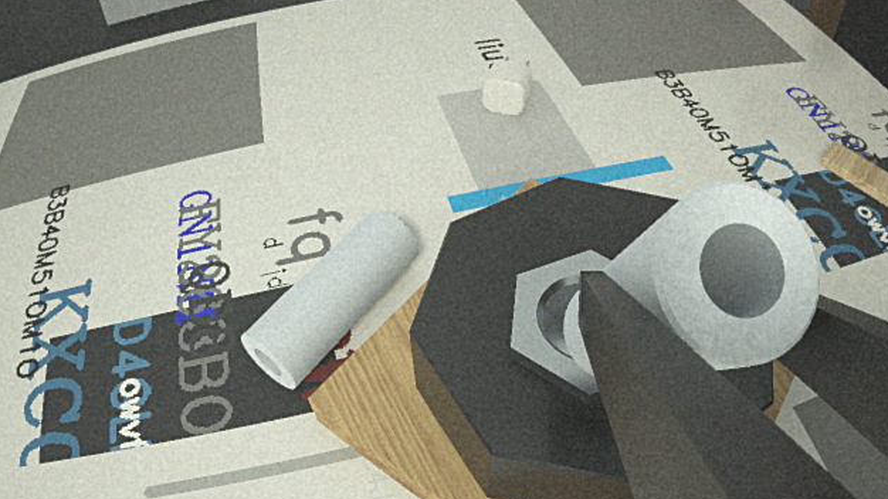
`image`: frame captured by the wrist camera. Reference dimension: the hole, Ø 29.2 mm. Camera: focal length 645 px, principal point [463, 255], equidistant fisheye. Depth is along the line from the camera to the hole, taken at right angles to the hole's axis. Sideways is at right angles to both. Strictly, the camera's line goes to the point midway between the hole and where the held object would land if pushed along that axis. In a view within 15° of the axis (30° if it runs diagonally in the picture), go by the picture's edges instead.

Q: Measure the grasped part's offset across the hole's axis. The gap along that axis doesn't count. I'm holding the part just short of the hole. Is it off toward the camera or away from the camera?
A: It's off toward the camera.

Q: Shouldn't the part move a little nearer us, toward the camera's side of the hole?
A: No

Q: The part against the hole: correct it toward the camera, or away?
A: away

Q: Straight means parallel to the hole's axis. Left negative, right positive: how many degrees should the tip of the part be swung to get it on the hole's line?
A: 11°

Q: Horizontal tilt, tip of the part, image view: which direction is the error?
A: Left

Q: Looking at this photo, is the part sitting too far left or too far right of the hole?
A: It's sitting too far right.

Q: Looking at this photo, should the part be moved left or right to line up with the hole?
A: It should be moved left.

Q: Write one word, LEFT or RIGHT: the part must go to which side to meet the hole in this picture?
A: LEFT

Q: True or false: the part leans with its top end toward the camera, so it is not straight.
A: True

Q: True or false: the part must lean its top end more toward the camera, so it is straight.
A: False

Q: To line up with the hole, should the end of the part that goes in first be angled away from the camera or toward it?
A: toward
